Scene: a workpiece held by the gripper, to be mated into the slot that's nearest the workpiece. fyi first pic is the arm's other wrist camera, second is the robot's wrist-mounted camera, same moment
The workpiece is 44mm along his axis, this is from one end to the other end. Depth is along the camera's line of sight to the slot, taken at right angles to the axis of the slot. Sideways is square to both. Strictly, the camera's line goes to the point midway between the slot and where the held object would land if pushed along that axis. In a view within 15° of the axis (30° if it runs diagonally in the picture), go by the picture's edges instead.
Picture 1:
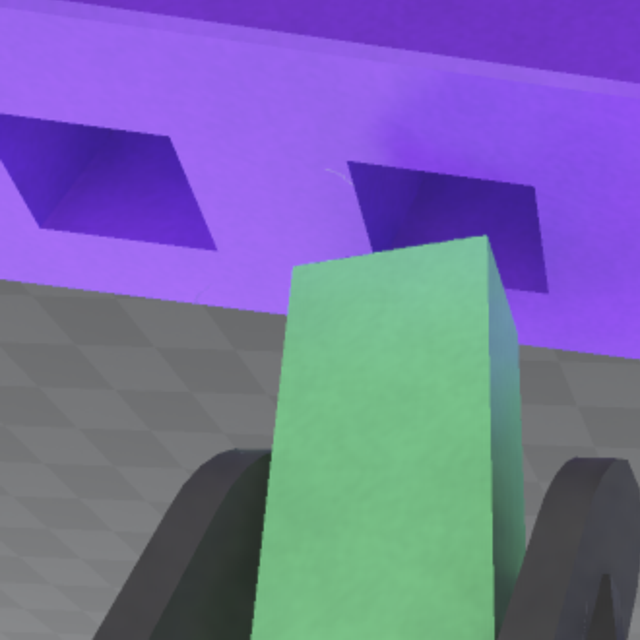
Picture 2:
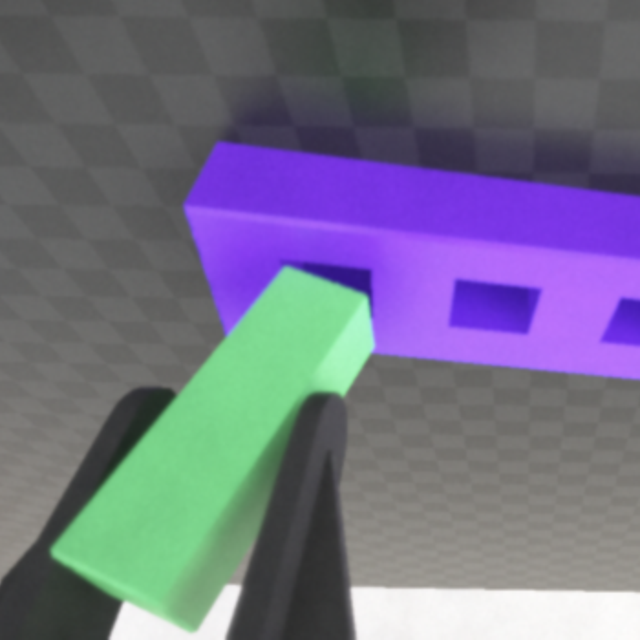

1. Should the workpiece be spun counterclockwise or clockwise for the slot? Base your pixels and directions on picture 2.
Clockwise

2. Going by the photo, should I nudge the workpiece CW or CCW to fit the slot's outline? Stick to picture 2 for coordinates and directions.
Nudge it 4.4° CW.

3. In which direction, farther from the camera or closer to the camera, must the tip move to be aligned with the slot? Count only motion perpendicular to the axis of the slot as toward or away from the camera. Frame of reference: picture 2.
Farther

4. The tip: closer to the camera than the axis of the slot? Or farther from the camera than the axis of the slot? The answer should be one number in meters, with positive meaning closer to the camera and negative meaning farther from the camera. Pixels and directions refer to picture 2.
0.0035

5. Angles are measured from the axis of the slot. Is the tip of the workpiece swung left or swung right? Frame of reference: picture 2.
It's swung right.

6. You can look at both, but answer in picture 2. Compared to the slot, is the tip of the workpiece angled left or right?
Right.

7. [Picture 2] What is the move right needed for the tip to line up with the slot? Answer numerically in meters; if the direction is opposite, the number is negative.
-0.0013

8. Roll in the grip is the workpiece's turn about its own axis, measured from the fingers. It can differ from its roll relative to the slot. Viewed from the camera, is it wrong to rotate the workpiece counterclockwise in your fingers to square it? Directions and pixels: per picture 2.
No

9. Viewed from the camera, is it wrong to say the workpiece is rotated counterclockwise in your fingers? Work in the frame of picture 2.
Yes
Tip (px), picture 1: (413, 298)
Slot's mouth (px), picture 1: (453, 230)
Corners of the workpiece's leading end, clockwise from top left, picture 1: (301, 264), (481, 235), (511, 328), (347, 357)
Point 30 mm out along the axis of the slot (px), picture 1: (296, 578)
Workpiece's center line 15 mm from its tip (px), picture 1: (408, 459)
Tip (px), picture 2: (332, 305)
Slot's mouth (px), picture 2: (328, 290)
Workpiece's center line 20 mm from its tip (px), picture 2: (255, 414)
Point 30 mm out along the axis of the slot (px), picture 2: (278, 469)
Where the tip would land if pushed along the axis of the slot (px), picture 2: (339, 280)
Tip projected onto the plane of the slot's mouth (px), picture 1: (434, 250)
